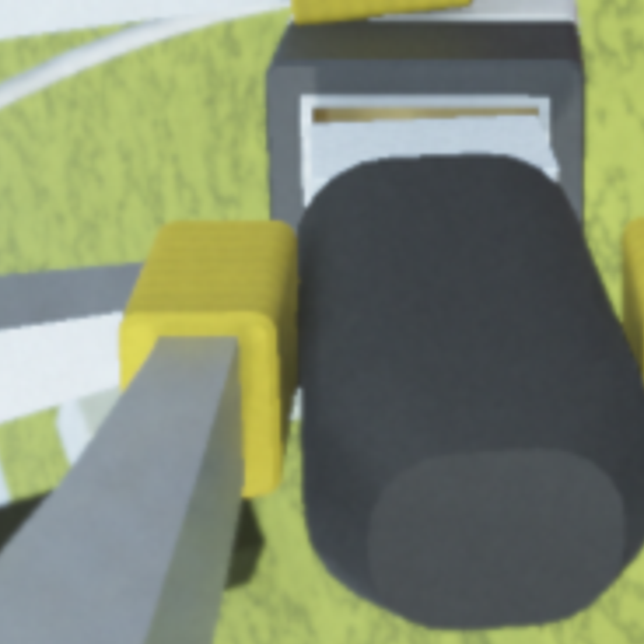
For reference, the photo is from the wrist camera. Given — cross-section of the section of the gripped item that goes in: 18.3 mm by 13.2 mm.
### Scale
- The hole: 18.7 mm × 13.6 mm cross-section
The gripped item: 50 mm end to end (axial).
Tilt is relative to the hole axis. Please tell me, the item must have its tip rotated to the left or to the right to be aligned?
To the right.
